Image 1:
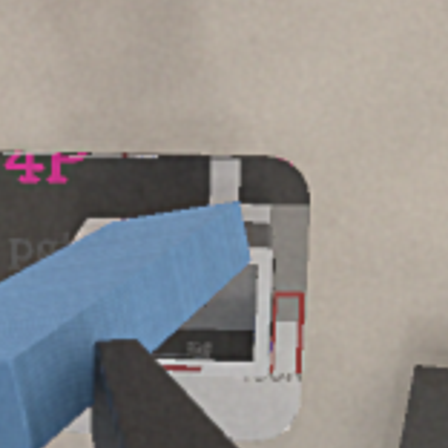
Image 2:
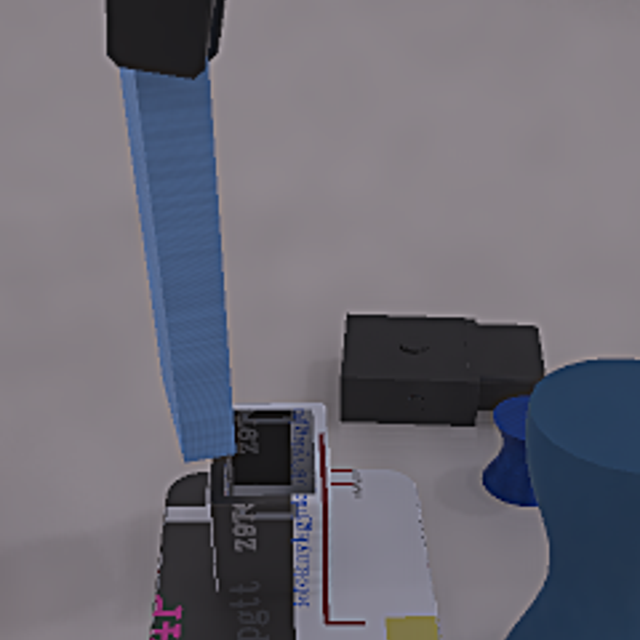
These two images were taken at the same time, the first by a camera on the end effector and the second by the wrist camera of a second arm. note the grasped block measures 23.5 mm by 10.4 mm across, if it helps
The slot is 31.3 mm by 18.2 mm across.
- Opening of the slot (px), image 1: (169,311)
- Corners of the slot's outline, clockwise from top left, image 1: (83,259), (258,264), (254,362), (82,355)

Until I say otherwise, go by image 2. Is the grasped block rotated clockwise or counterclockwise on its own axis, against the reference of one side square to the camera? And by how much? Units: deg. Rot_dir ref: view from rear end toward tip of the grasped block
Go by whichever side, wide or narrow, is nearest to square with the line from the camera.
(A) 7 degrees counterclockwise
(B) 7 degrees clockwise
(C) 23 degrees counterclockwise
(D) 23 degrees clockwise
A
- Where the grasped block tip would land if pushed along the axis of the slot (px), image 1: (182,232)
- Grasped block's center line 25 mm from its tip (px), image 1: (131,274)
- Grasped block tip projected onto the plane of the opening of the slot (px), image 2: (201,445)
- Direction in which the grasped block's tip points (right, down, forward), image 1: [0.44, -0.14, 0.89]
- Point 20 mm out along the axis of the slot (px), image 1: (161,343)

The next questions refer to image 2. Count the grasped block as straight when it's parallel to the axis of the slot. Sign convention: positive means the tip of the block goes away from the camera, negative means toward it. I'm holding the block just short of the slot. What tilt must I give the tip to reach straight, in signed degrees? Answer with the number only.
-14

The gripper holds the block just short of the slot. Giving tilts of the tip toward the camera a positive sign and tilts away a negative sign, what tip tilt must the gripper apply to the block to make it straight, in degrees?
+14°
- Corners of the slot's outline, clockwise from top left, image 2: (228,409), (312,408), (316,494), (224,496)

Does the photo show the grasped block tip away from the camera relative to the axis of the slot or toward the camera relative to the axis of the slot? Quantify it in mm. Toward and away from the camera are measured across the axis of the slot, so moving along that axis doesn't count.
Away, 3 mm
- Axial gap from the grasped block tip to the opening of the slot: 7 mm
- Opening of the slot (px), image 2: (270,450)
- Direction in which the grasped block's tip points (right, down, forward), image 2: [-0.04, 0.55, 0.83]
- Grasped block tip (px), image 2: (198,417)

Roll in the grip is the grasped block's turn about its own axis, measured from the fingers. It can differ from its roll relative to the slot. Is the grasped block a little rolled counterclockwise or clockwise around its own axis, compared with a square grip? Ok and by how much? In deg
Counterclockwise, 14 degrees
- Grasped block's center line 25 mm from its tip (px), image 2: (188,323)

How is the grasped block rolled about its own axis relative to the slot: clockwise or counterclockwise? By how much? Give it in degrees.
Counterclockwise, 13 degrees

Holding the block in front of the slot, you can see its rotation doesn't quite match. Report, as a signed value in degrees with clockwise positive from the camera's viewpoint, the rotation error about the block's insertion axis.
-13 degrees
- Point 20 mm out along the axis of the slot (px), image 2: (267,364)
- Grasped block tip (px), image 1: (180,240)
